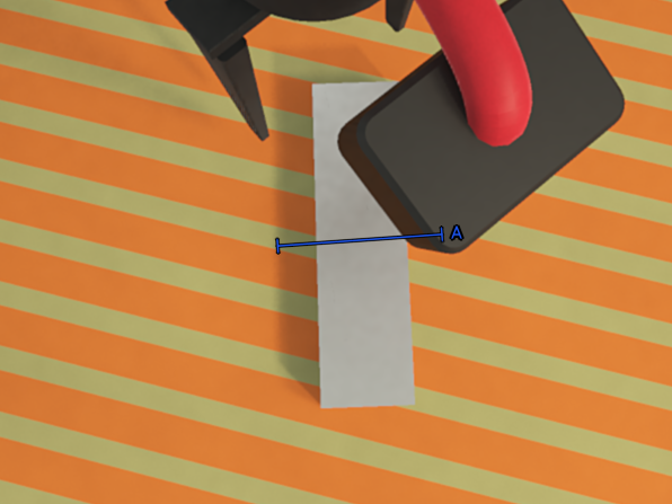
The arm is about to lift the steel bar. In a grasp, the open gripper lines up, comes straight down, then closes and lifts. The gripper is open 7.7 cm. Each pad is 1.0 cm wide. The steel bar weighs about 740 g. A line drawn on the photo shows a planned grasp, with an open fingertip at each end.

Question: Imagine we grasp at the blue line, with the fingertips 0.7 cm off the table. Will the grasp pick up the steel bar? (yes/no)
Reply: yes
